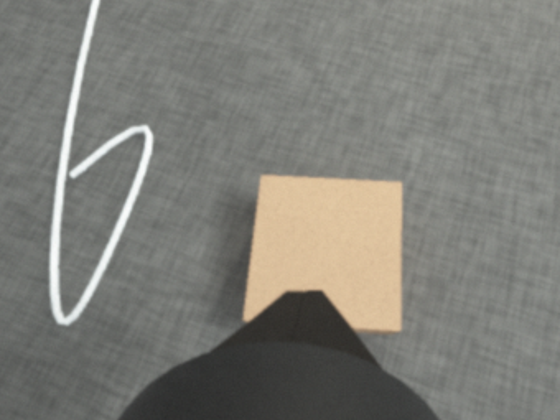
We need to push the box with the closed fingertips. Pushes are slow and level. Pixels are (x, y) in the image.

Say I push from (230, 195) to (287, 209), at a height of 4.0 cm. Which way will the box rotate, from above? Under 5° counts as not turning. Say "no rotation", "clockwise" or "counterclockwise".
clockwise
